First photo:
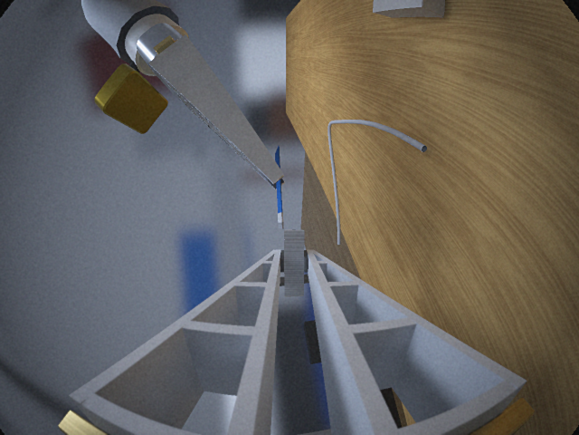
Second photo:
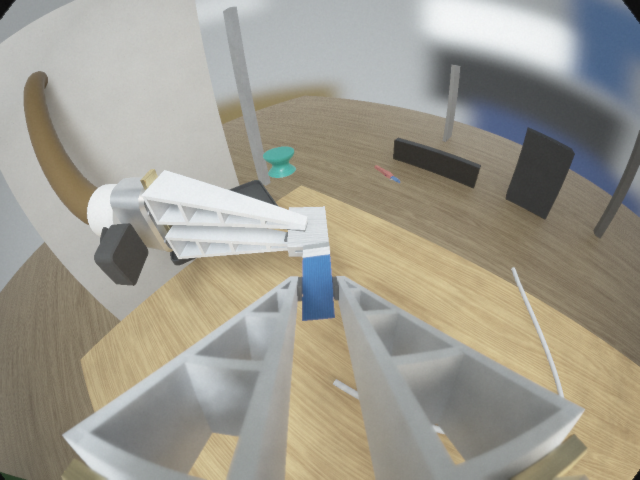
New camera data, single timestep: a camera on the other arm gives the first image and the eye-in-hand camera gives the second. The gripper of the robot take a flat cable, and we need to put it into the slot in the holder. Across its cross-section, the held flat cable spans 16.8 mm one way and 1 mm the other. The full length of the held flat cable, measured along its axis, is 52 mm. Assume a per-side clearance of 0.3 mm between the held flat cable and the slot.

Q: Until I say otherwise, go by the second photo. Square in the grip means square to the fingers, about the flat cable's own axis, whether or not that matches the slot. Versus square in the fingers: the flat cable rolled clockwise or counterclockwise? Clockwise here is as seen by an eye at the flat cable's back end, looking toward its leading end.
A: counterclockwise
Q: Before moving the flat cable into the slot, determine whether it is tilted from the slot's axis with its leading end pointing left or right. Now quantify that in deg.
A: right, 1 degree
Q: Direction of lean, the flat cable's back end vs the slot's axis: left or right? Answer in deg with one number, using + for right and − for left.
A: -1
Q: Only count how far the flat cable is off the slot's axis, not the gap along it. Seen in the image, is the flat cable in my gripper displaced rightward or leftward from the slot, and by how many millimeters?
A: Rightward, 5.2 mm
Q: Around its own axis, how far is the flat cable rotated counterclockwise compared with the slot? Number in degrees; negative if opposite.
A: 11
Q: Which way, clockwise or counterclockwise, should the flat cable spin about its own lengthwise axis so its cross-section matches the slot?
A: clockwise
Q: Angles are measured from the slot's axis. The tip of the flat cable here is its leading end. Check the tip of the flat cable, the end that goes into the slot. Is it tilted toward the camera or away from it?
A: Away from it
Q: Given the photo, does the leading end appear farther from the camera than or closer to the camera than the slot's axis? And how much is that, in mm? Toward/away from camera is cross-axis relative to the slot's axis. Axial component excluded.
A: closer, 7.9 mm
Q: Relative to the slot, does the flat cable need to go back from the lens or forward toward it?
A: Back from the lens, 7.9 mm.
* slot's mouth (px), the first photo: (293, 229)
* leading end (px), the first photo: (280, 228)
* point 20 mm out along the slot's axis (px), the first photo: (293, 197)
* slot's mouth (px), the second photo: (308, 251)
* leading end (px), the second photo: (316, 244)
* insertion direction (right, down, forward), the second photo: [-0.06, -0.77, 0.64]
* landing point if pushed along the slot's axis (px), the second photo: (315, 243)
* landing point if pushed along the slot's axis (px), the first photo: (280, 229)
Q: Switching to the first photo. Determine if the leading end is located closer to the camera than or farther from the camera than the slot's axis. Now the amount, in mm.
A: farther, 5.0 mm
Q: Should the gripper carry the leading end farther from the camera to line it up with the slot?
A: no
